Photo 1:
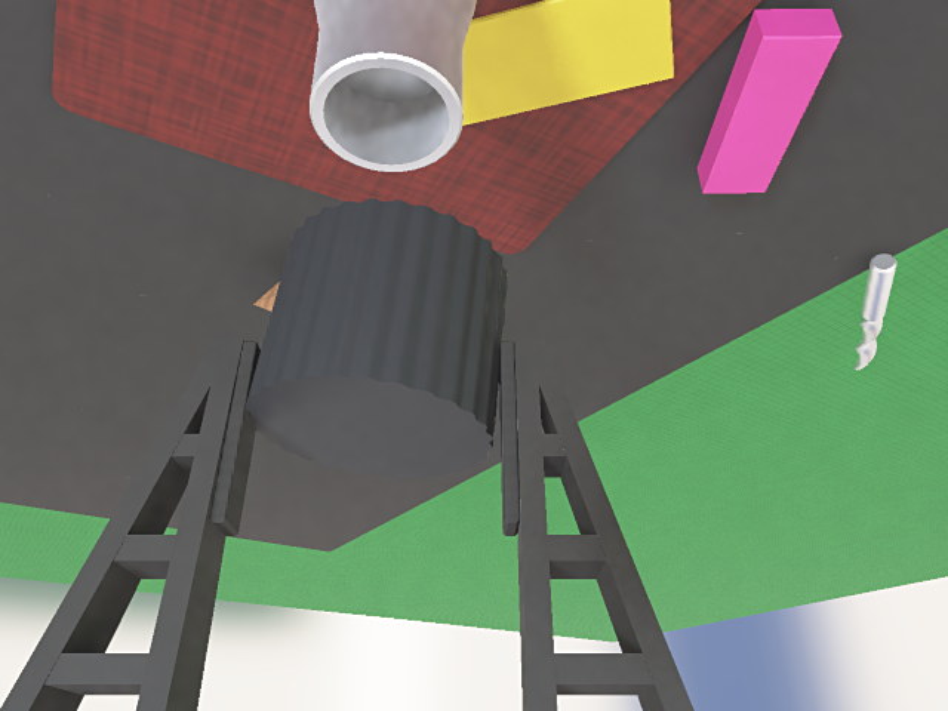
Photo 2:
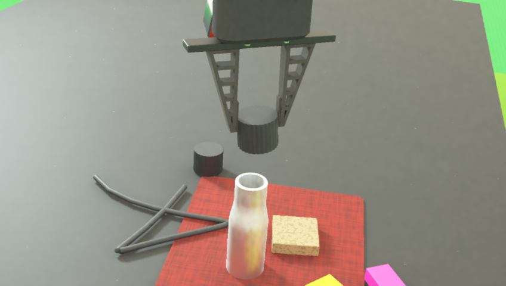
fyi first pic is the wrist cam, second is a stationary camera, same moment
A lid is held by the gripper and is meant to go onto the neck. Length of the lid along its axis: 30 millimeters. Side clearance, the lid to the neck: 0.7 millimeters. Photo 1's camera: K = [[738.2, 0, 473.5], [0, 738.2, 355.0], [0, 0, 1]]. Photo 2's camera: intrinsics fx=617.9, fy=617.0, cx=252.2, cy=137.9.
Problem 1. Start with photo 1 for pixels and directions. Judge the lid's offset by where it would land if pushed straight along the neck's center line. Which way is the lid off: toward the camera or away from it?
Toward the camera, 2.6 mm.
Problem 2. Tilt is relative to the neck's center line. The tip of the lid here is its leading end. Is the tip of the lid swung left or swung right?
It's swung right.
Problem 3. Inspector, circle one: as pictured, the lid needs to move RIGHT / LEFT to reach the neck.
Left
